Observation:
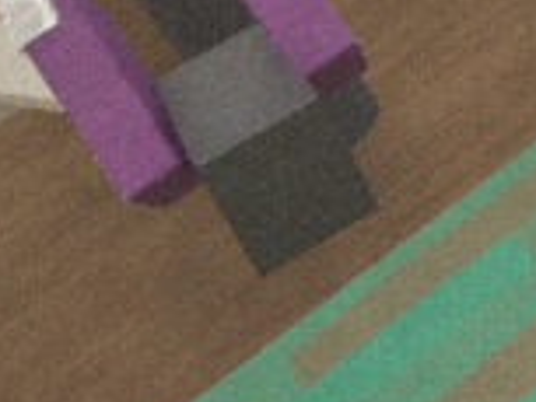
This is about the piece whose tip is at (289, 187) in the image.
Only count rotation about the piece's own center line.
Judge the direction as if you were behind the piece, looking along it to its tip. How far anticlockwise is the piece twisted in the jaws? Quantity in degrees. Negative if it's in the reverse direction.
+6.4
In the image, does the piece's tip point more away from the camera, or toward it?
toward
